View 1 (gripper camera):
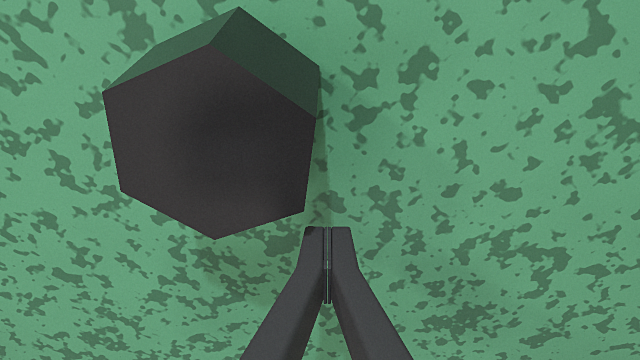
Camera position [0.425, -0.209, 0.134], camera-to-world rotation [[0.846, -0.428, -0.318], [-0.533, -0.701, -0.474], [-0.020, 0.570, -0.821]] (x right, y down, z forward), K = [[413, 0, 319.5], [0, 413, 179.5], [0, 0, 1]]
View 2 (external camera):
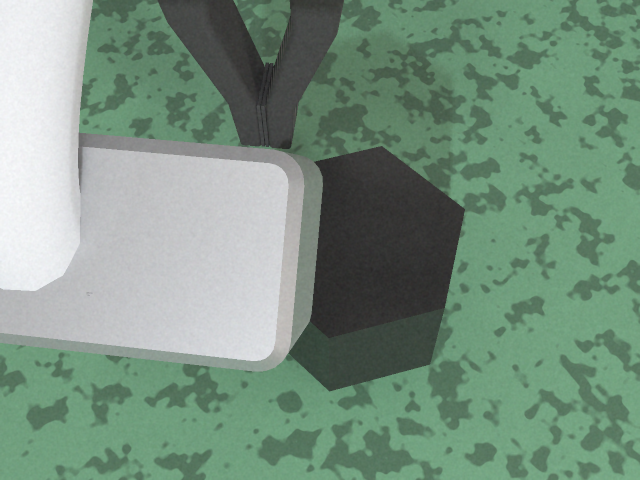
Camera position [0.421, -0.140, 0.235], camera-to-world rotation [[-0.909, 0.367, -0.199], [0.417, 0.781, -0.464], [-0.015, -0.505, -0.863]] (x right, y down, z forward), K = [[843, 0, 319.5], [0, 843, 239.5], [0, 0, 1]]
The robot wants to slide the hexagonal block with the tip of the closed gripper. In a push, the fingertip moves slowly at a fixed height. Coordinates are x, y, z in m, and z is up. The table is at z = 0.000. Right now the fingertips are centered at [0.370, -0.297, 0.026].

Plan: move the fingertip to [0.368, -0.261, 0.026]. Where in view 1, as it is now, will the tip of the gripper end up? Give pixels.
[263, 177]

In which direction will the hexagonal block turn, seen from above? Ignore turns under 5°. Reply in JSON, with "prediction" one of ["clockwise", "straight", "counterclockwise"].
{"prediction": "straight"}

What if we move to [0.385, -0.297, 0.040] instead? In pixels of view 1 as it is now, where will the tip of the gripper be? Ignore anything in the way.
[366, 258]

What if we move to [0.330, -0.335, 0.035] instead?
[293, 355]
